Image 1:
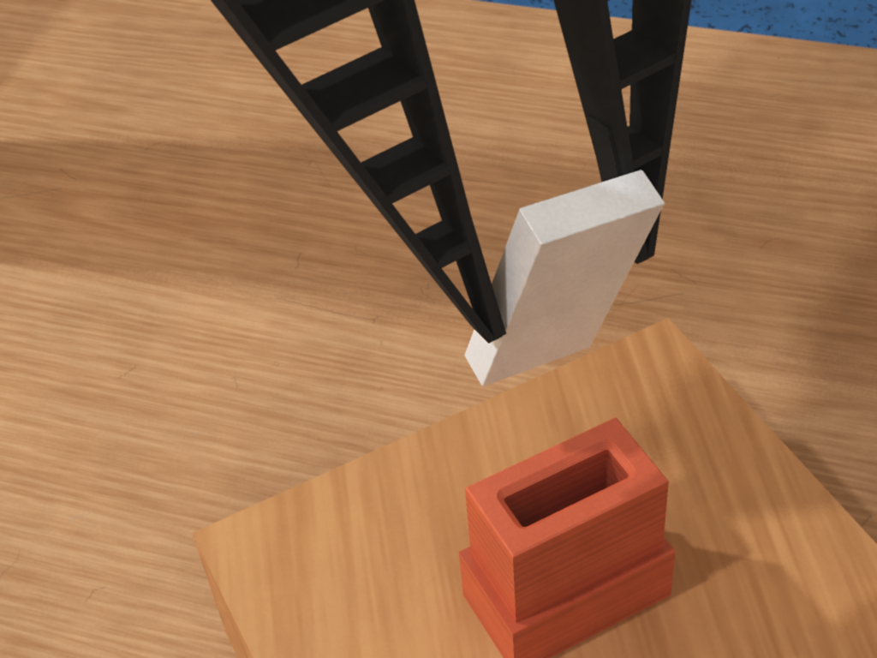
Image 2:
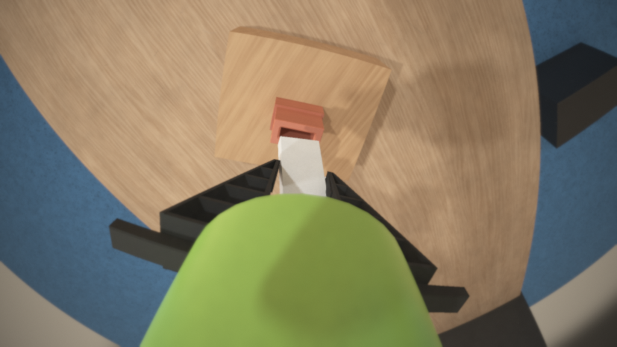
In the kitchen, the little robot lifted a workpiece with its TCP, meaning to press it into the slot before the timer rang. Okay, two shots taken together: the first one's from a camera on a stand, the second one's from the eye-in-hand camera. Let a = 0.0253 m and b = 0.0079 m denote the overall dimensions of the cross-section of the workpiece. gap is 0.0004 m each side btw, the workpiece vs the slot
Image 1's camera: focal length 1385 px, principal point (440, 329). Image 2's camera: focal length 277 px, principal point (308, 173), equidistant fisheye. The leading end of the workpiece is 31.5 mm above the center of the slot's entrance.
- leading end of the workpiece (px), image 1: (528, 350)
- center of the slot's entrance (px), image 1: (566, 483)
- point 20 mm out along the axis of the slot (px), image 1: (566, 423)
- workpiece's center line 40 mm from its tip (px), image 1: (580, 234)
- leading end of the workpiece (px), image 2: (298, 142)
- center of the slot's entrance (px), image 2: (296, 136)
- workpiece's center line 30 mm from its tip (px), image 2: (302, 180)
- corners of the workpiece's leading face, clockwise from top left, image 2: (280, 136), (319, 140), (315, 148), (278, 144)
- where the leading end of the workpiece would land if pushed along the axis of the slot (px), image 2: (297, 122)
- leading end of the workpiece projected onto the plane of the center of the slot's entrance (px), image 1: (531, 449)
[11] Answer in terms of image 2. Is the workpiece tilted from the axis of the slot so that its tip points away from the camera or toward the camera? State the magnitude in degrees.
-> toward, 18°
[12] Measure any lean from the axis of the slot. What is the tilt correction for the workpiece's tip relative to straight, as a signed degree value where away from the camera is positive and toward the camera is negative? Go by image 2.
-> +18°
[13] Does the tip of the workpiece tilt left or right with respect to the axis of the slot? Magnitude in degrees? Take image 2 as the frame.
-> left, 3°
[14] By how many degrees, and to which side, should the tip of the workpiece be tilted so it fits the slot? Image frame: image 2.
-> 3° to the right
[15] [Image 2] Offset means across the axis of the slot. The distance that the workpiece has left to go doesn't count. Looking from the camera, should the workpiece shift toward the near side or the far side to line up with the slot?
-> Far side
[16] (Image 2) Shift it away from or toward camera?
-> Away
